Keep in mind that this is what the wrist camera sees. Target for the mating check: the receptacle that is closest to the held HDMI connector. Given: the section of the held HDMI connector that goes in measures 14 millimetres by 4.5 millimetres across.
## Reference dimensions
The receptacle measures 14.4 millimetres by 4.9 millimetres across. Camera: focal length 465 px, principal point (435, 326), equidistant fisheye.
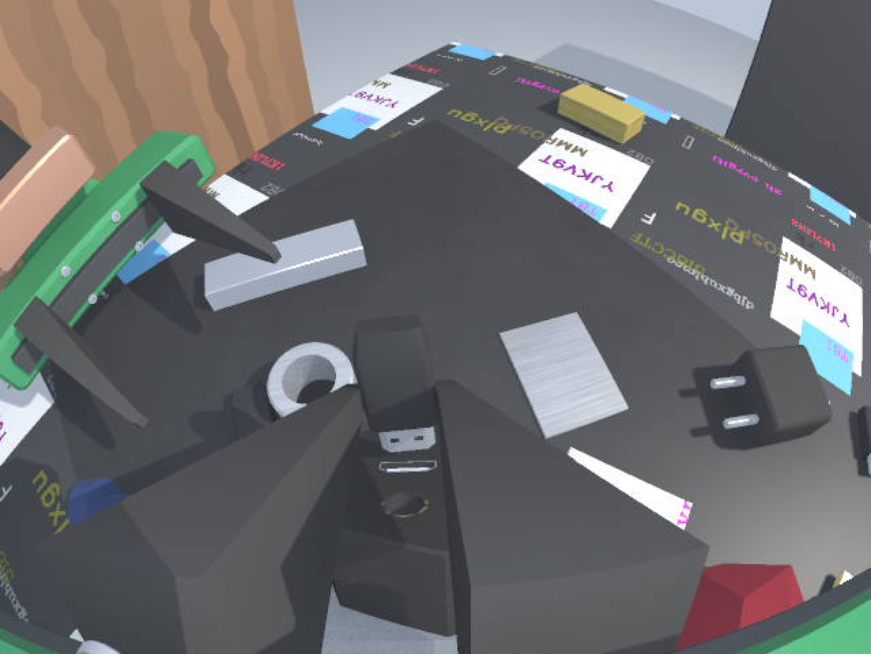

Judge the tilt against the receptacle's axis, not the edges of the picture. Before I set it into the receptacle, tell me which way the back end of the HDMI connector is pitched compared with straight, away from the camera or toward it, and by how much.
Toward the camera by 18°

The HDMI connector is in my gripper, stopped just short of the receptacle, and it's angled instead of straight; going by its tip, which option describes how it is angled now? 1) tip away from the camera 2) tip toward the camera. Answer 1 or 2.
1

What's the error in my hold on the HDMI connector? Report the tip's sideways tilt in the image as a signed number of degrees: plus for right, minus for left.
5°

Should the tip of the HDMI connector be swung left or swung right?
It should be swung left.

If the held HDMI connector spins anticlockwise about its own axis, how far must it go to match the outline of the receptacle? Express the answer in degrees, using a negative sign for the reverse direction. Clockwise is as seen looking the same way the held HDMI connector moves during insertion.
-1

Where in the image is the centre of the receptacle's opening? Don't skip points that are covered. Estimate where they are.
(407, 466)

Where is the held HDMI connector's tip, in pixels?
(409, 445)

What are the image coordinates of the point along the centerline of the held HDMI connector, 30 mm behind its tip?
(391, 349)

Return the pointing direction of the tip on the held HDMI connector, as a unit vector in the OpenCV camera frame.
[0.10, 0.87, 0.49]

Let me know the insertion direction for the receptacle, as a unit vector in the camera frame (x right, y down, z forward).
[0.04, 0.98, 0.19]

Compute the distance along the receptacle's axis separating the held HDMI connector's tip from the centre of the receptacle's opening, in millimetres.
5.8 mm

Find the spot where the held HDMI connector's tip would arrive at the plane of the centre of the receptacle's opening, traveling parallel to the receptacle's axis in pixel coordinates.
(410, 464)

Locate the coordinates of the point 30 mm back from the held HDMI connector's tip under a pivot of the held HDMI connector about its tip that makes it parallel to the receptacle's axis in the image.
(401, 333)

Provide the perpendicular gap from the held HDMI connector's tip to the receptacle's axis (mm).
1.3 mm

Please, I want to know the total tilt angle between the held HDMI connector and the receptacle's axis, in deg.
19°
